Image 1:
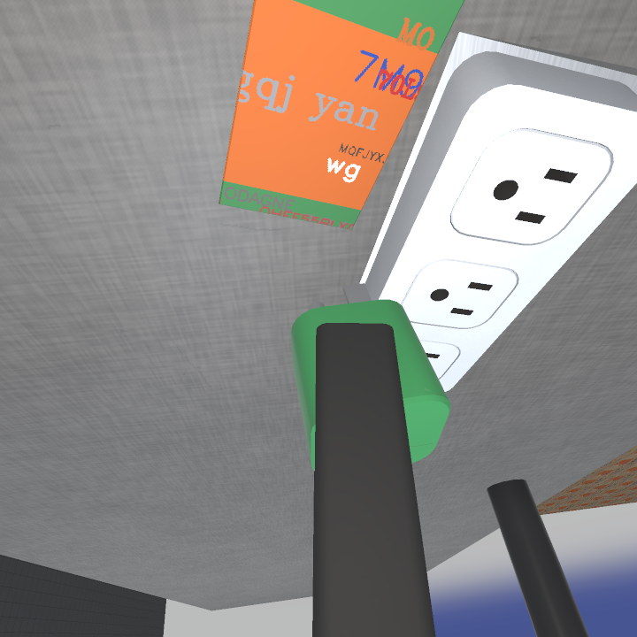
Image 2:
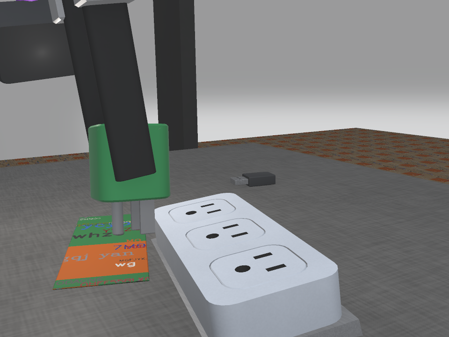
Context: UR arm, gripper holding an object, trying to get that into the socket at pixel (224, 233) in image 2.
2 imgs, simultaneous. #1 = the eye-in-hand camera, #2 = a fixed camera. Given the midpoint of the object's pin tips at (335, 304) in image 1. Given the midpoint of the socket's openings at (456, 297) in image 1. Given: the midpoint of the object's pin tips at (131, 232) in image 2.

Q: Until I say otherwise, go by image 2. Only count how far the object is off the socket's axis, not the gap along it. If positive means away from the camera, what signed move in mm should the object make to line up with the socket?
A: +7 mm
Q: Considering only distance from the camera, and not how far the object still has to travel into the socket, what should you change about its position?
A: Move it farther from the camera
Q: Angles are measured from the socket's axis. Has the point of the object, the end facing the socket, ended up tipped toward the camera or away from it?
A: Toward the camera
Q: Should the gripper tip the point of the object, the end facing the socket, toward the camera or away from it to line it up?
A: Away from it
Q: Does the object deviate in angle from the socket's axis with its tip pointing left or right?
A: left
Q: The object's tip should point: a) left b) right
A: b
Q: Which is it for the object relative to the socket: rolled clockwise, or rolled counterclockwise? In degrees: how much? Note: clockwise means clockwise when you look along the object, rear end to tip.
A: counterclockwise, 10 degrees
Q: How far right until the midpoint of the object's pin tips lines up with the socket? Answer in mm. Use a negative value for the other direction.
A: 41
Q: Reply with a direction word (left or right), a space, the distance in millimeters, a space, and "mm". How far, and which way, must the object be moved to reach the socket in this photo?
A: right 41 mm
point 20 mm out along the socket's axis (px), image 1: (469, 347)
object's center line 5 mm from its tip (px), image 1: (338, 315)
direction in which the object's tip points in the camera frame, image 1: [-0.18, -0.69, 0.70]
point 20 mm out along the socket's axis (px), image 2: (218, 191)
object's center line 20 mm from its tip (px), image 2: (130, 186)
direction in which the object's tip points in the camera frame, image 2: [0.03, 1.00, 0.04]
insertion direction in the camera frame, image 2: [0.13, 0.96, 0.23]
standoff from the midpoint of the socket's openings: 10 mm
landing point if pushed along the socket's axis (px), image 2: (135, 254)
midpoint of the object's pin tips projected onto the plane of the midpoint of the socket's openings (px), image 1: (334, 279)
